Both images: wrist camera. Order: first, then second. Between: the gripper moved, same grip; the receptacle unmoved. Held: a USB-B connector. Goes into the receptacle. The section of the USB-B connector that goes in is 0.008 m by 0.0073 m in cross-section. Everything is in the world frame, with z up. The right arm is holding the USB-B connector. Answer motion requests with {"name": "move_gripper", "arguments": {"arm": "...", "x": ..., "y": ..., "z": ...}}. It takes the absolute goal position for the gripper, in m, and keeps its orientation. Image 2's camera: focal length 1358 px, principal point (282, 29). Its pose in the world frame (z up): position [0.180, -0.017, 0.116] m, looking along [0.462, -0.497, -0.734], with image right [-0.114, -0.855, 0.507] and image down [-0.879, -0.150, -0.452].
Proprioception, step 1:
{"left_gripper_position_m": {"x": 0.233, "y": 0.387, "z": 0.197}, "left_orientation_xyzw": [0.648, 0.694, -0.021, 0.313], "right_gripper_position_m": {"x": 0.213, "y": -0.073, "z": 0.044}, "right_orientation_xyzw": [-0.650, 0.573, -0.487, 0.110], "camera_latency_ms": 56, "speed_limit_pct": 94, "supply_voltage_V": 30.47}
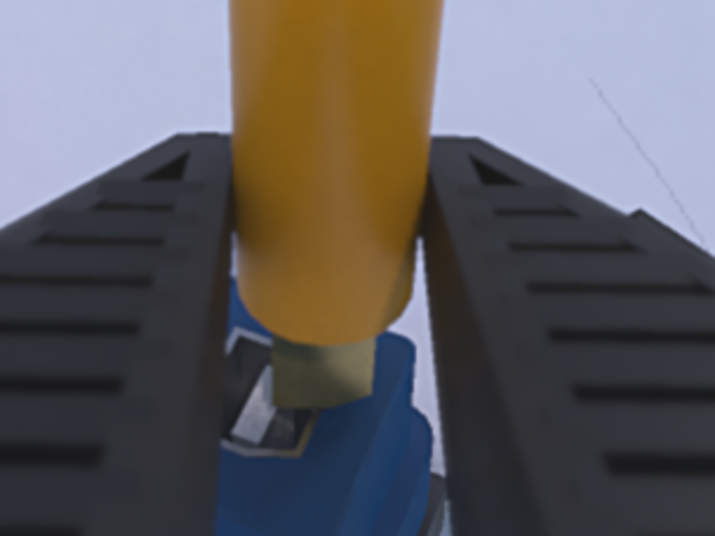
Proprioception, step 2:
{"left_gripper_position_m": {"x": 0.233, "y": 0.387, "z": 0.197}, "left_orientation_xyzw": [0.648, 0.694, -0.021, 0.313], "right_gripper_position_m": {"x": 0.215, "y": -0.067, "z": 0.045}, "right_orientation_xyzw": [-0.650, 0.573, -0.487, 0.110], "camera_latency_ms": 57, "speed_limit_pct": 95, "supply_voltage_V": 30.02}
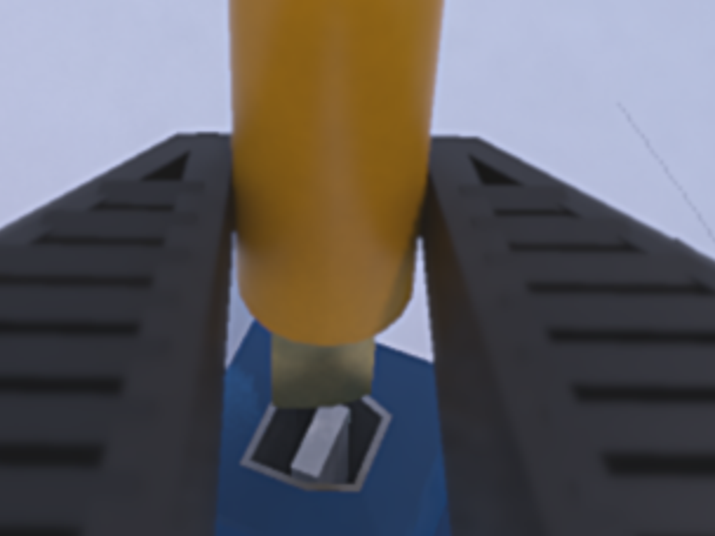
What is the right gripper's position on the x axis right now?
0.215

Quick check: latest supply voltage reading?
30.02 V
